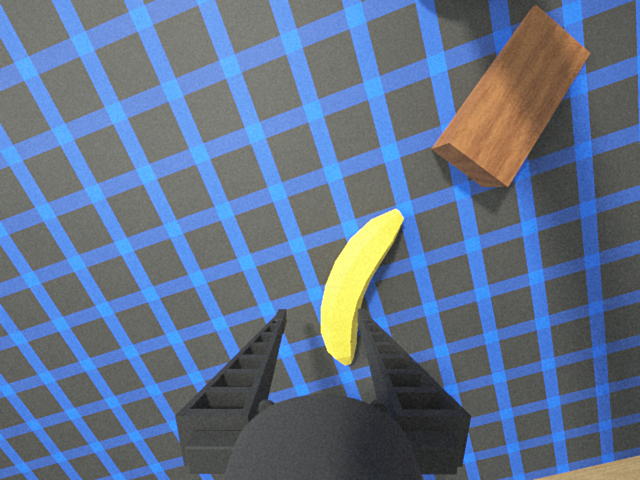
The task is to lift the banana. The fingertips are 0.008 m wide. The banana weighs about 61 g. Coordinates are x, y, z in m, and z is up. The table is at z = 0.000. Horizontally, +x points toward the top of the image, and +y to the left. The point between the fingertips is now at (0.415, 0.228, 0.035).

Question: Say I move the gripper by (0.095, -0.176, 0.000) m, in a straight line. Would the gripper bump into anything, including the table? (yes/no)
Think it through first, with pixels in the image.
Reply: Path of the gripper's tip: (322, 315) to (618, 172)
Height above the table: 0.035 m to 0.035 m
Nothing is in the way.
Answer: no

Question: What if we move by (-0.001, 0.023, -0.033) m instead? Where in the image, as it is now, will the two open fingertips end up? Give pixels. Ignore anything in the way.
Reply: (265, 294) and (324, 294)

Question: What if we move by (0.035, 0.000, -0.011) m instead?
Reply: (287, 261) and (356, 261)

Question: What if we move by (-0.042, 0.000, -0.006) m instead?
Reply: (289, 361) and (354, 361)

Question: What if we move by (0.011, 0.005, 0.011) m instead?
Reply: (275, 309) and (353, 309)

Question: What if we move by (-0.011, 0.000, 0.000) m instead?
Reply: (287, 329) and (356, 329)

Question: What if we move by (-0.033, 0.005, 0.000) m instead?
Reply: (281, 356) and (349, 356)

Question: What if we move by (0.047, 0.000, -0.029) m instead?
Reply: (290, 239) and (353, 239)

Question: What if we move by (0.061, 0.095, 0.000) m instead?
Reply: (134, 229) and (211, 228)
